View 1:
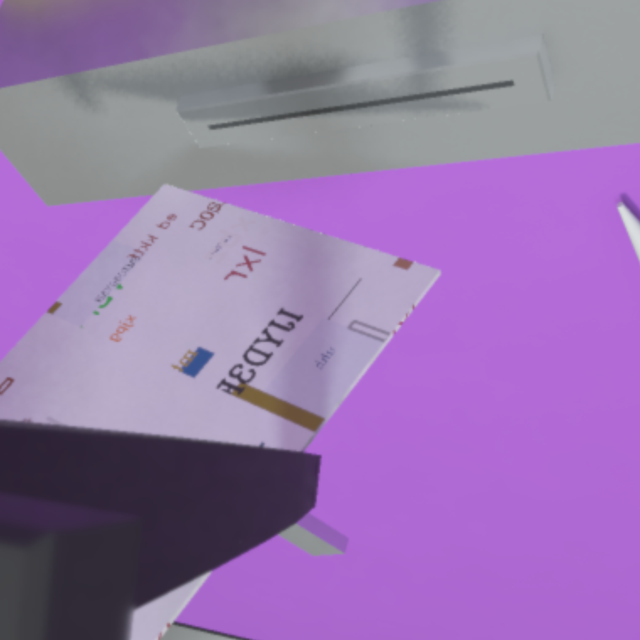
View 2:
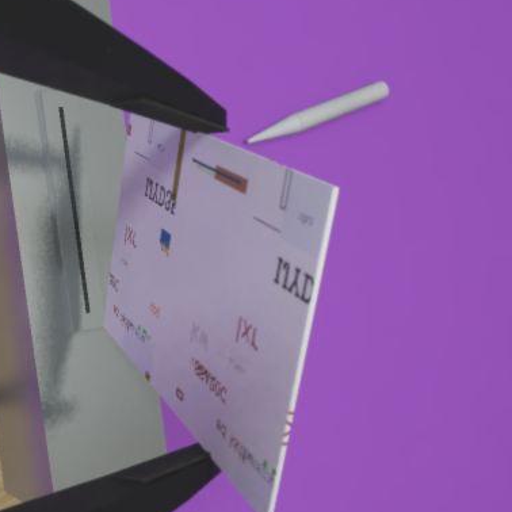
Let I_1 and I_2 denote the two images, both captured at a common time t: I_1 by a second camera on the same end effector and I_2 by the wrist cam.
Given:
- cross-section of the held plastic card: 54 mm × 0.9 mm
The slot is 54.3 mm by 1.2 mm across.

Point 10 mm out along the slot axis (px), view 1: [333, 153]

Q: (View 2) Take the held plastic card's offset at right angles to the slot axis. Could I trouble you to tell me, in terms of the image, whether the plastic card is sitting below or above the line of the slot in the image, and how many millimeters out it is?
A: Below, 3.7 mm

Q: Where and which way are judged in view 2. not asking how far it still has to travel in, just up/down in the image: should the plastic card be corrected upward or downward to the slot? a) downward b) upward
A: b
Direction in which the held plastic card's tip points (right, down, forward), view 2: [-0.42, -0.31, 0.85]

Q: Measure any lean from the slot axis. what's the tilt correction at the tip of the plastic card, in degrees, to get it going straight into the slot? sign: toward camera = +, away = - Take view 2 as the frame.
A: +11°
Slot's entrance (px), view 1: [347, 107]

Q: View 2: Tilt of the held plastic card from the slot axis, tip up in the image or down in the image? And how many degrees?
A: Up, 17 deg

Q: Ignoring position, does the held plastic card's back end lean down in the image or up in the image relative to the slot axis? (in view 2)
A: Down
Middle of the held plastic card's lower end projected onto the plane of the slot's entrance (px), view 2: [75, 225]
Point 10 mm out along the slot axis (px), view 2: [90, 208]
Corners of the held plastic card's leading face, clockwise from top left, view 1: [170, 185], [432, 266], [432, 270], [172, 188]
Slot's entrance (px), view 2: [74, 211]
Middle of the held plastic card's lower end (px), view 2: [118, 219]
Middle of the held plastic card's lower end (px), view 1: [290, 224]

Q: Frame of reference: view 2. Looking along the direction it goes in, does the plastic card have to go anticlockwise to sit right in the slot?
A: Yes

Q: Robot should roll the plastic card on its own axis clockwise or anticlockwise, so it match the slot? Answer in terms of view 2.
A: anticlockwise
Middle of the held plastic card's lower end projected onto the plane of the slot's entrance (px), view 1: [326, 109]
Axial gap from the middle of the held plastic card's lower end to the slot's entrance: 24.6 mm
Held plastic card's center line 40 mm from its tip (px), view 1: [140, 400]
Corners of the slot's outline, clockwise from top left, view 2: [59, 111], [63, 111], [89, 308], [85, 309]
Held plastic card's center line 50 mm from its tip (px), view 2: [203, 287]
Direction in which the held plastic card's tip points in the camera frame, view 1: [0.62, -0.73, 0.30]
